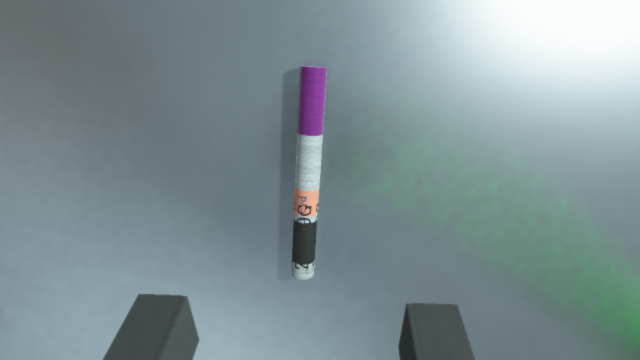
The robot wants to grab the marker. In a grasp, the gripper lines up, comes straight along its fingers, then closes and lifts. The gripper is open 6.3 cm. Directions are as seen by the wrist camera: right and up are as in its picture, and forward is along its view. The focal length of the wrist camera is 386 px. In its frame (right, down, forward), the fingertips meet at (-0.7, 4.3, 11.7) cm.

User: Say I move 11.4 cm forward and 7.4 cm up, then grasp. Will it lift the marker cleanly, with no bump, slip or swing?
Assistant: No

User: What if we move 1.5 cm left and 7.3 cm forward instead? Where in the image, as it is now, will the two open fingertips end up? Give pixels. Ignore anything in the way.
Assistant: (211, 265) and (338, 269)

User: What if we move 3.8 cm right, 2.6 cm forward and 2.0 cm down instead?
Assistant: (320, 346) and (490, 353)

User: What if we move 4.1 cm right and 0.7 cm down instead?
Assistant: (327, 340) and (537, 348)

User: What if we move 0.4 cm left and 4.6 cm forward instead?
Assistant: (220, 279) and (369, 284)

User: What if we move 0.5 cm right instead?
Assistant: (210, 318) and (417, 325)

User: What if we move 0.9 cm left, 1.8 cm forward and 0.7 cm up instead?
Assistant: (186, 279) and (366, 285)
